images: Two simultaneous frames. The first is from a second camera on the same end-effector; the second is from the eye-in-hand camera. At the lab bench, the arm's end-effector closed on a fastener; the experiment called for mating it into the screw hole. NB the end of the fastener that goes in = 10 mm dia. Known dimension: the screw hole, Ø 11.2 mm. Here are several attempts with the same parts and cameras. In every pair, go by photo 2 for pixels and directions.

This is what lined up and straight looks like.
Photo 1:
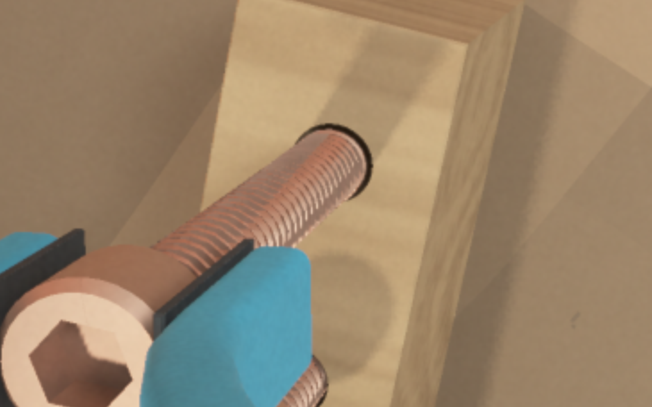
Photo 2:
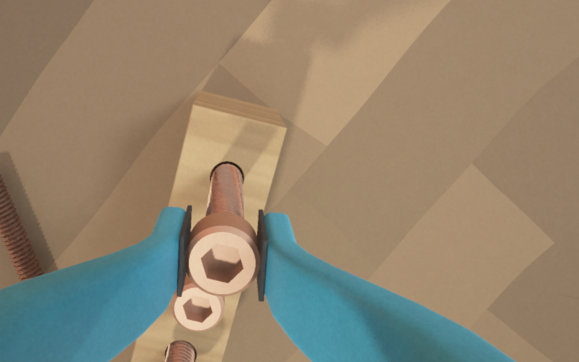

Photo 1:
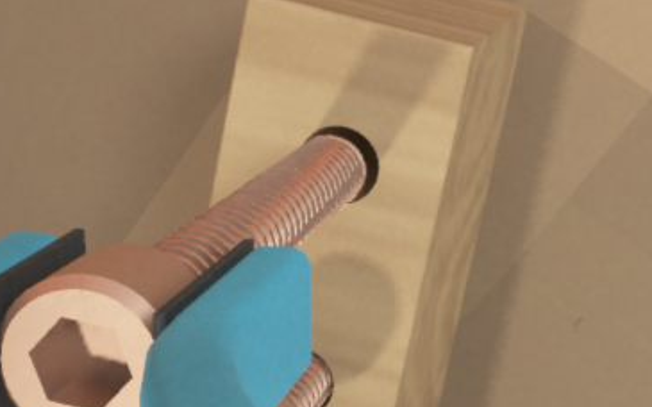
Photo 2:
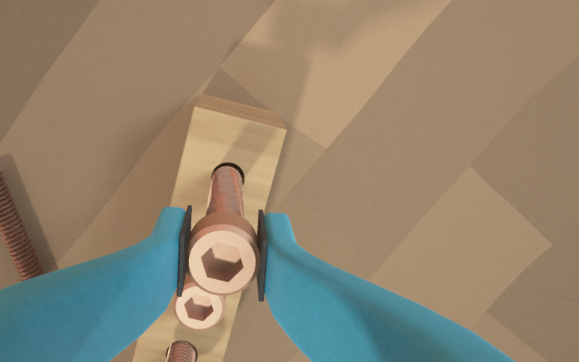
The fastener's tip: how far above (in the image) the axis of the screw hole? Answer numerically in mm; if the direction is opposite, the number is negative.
0
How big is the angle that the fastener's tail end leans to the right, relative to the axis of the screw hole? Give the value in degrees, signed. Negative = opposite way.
0
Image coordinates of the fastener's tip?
[226, 180]
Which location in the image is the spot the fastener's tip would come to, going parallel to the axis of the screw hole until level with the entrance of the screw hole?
[227, 178]
